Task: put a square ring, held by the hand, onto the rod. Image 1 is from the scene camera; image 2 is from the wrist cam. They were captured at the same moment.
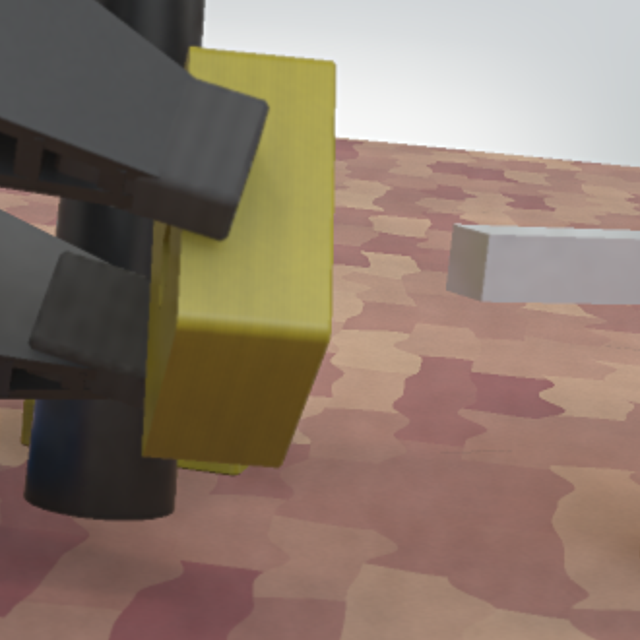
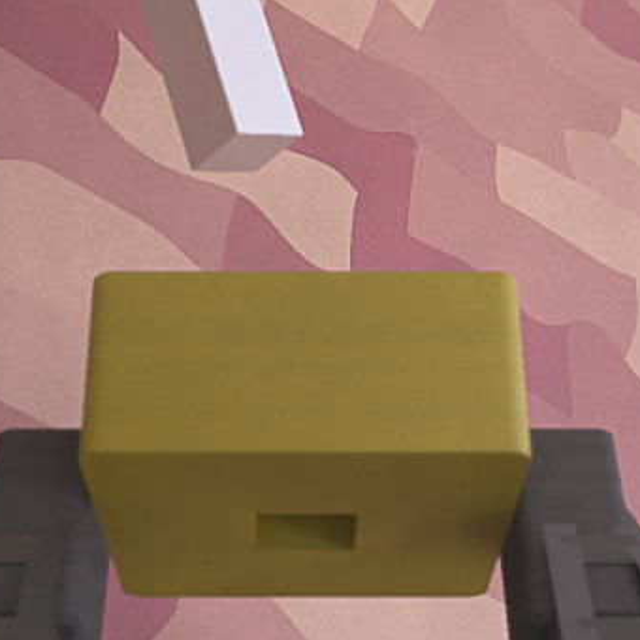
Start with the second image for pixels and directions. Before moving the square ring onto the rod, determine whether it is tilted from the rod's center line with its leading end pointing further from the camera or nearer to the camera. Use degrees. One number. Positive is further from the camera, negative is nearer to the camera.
16

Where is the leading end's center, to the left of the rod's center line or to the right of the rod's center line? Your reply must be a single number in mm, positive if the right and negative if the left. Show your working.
Leading end at (304, 366), rod at (247, 153)
Gap along the axis ≈ 17.5 mm
Pushed straight on, it lands at (239, 159)
Its miss has a component of 9.2 px to the left
Scale that way ≈ 12.74 px/mm
Offset = 9.2 / 12.74 = 0.7 mm
Final answer: -0.7

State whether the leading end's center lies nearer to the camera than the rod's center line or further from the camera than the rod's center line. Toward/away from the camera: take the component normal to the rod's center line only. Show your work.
The second image: leading end at (304, 366), rod at (247, 153)
The first image: leading end at (308, 270), rod at (467, 262)
Let g be the gap along the axis, d the offset away from the second image's camera, and s the offset to the right in the second image
s ≈ -0.7 mm
In the second image it looks 16.6 mm out along the axis: 0.93 g + 0.36 d = 16.6
In the first image it looks 1.1 mm across the axis (down is positive): 0.83 d - 0.56 s = 1.1
Solving: g = 17.5 mm, d = 0.9 mm
Final answer: further
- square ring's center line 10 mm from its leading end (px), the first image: (201, 260)
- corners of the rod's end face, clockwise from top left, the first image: (453, 224), (489, 234), (481, 301), (445, 290)
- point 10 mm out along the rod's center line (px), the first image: (377, 260)
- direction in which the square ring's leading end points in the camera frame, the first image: [0.99, 0.09, 0.08]
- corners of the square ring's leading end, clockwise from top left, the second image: (90, 268), (519, 268), (475, 444), (133, 444)
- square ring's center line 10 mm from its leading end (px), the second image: (304, 488)
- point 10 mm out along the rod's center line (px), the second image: (284, 270)
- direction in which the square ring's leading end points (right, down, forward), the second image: [0.00, -0.88, 0.48]
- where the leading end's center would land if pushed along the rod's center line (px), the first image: (466, 274)

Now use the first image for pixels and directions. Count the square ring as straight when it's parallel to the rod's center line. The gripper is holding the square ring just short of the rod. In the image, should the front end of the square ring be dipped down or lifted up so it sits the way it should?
up
